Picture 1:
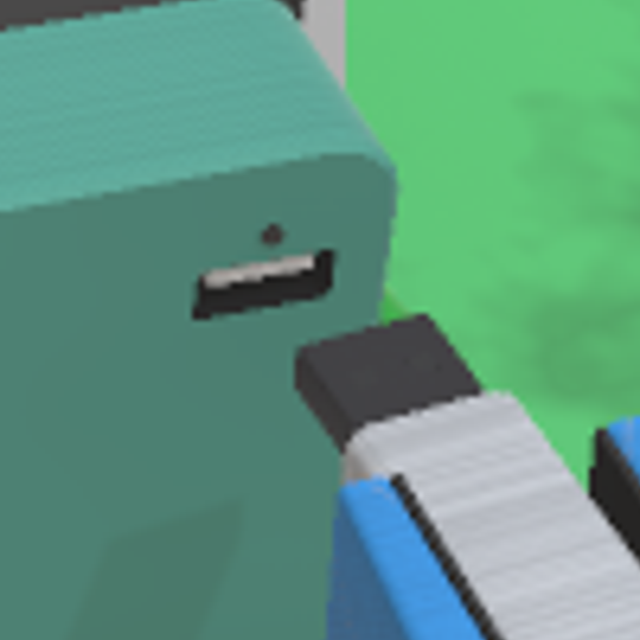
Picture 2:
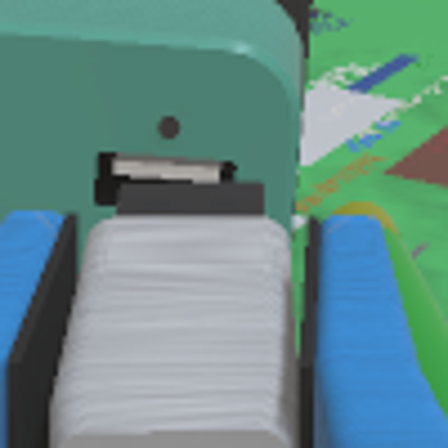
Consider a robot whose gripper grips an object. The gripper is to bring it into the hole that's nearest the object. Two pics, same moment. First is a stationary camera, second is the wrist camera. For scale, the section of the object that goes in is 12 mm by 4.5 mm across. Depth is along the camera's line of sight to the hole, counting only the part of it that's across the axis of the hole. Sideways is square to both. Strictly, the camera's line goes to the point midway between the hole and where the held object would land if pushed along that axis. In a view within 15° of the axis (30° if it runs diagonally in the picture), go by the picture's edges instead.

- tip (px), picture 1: (359, 348)
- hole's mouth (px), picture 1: (264, 285)
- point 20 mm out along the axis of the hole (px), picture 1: (363, 440)
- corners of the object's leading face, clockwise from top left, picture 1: (295, 344), (427, 309), (424, 351), (292, 387)
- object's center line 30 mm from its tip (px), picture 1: (531, 583)
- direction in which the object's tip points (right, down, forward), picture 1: [-0.38, -0.46, 0.80]
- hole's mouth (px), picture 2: (165, 183)
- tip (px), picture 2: (192, 207)
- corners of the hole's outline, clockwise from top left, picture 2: (96, 151), (237, 161), (232, 215), (93, 205)
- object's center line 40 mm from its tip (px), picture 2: (177, 414)
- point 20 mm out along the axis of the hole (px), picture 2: (146, 265)
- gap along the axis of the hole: 12 mm
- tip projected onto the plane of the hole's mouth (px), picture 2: (200, 161)
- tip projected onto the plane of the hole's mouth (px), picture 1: (300, 257)

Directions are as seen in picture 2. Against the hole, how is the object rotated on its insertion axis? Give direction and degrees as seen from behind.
Anticlockwise 4°

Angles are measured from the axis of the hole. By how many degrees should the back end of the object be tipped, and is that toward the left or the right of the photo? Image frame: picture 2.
2°, toward the left.

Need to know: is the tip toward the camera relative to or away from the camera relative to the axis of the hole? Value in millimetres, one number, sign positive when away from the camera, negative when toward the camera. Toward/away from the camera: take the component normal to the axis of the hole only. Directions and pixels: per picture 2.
-3

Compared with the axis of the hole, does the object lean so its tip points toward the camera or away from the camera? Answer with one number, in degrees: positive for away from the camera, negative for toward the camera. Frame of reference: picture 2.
1
